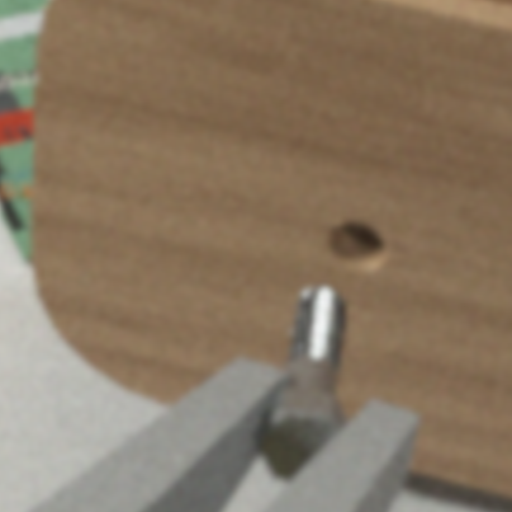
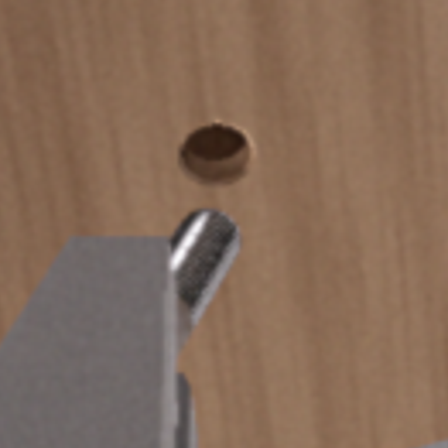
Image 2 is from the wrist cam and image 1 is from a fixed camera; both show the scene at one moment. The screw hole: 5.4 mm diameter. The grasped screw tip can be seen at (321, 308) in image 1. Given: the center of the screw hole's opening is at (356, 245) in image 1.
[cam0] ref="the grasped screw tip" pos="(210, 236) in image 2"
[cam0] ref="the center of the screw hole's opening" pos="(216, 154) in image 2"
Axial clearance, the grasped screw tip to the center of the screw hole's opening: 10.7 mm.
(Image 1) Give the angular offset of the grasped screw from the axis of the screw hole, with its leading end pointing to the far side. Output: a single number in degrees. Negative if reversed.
17
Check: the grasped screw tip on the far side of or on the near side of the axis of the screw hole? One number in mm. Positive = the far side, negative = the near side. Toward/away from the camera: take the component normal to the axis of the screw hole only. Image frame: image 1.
-0.7
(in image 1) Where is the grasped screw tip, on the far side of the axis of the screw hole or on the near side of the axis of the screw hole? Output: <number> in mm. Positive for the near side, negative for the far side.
0.7
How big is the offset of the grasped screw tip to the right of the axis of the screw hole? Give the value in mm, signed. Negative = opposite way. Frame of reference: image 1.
-0.4
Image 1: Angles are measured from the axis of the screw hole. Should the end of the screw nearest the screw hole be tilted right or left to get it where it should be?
right
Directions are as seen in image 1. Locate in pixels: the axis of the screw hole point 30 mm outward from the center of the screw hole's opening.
(260, 445)
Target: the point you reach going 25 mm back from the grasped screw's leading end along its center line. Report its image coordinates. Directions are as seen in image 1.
(304, 435)
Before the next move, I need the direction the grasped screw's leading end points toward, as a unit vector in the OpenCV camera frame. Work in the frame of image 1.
[0.16, -0.49, 0.86]
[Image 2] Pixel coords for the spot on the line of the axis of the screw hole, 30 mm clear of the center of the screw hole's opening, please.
(227, 402)
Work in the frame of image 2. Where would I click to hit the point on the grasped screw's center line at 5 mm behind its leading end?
(192, 265)
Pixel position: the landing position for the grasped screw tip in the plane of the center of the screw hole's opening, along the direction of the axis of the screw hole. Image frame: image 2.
(207, 158)
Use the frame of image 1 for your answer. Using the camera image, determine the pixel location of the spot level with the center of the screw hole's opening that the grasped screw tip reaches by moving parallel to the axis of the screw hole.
(355, 239)
